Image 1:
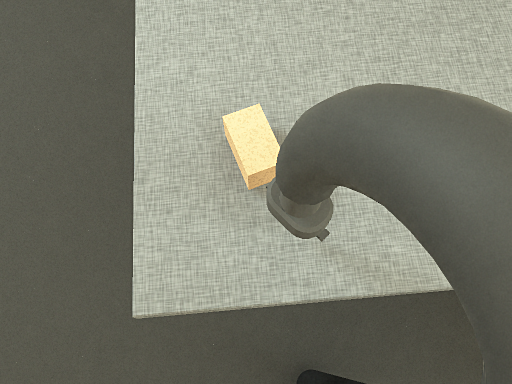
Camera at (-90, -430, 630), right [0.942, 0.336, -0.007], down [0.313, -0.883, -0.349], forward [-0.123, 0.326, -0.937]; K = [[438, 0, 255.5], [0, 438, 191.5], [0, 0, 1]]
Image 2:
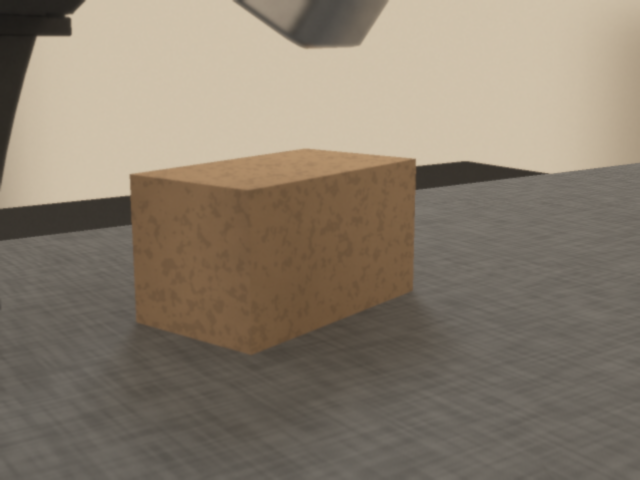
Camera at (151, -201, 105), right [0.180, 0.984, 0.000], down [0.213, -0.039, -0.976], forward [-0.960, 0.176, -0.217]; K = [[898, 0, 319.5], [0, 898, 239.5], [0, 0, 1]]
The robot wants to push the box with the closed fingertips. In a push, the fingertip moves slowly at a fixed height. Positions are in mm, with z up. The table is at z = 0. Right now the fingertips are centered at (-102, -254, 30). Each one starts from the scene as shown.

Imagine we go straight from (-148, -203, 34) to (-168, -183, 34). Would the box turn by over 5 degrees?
No

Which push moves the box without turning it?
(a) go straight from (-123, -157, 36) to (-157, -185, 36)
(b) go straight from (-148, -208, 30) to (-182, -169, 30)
(b)

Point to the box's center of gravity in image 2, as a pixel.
(282, 236)

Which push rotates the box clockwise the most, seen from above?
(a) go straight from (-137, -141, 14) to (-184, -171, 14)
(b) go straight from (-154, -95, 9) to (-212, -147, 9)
(a)
